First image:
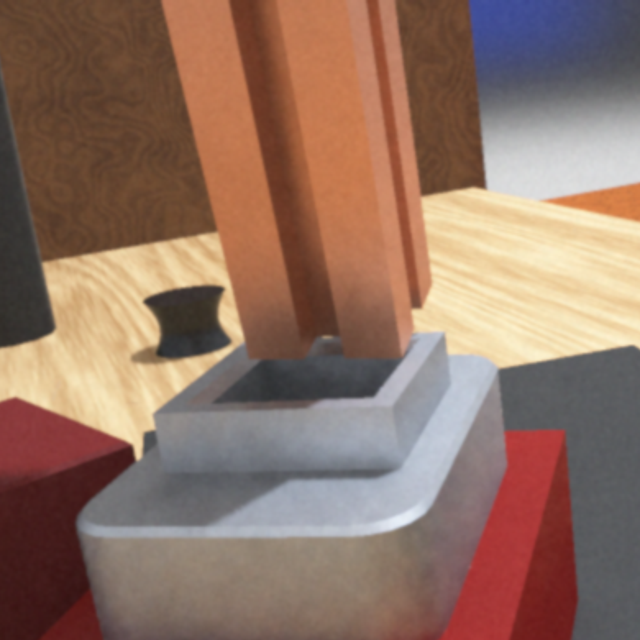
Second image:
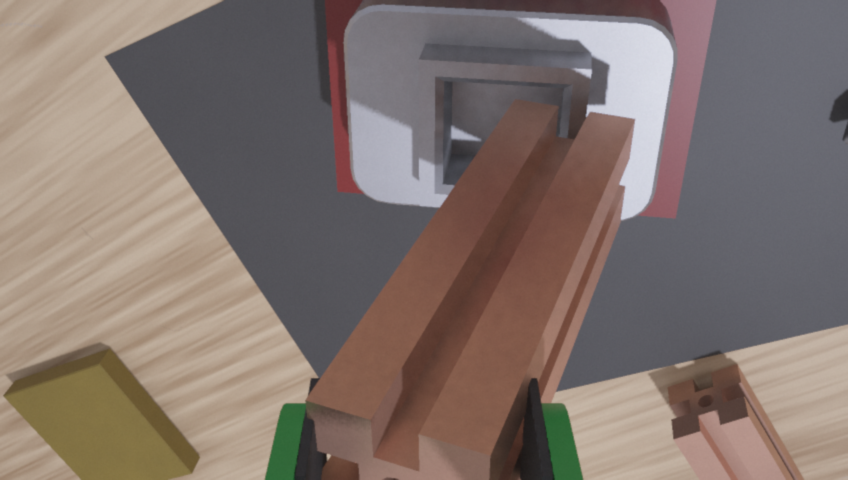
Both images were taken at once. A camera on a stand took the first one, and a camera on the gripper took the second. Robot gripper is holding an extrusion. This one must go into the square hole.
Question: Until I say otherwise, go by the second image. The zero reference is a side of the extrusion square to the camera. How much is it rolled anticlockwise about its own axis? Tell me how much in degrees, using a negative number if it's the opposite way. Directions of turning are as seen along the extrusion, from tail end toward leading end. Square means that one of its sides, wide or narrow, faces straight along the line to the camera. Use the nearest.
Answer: 19
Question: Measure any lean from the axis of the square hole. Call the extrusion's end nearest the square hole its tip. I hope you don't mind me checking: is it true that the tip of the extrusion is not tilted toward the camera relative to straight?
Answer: No
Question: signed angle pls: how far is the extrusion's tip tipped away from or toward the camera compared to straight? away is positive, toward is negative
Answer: -2°
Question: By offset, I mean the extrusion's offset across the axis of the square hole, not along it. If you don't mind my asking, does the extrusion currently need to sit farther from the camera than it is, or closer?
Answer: closer
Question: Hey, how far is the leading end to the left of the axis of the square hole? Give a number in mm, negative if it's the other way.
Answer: -18.0
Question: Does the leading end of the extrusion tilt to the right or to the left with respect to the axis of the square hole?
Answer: Right
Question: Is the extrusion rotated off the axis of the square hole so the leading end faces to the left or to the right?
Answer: Right
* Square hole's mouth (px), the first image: (309, 369)
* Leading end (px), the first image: (344, 320)
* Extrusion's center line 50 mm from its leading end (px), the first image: (297, 67)
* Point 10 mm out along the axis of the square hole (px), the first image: (301, 317)
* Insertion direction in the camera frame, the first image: [0.11, 0.94, 0.32]
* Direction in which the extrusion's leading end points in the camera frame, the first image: [0.12, 0.84, 0.52]
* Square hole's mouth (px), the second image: (499, 142)
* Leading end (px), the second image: (568, 161)
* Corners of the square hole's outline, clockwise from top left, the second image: (442, 84), (563, 91), (553, 196), (441, 188)
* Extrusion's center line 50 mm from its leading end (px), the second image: (510, 274)
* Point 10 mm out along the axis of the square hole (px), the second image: (496, 160)
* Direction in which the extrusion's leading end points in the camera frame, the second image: [0.37, -0.54, 0.75]
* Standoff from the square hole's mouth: 4.2 mm
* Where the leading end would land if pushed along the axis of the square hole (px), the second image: (569, 154)
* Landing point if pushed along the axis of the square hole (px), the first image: (347, 340)
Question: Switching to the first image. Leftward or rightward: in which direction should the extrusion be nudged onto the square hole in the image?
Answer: Leftward
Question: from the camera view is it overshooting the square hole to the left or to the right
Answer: to the right
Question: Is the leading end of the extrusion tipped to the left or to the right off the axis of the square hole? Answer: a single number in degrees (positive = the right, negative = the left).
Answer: 2
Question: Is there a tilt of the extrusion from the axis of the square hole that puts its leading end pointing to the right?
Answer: Yes
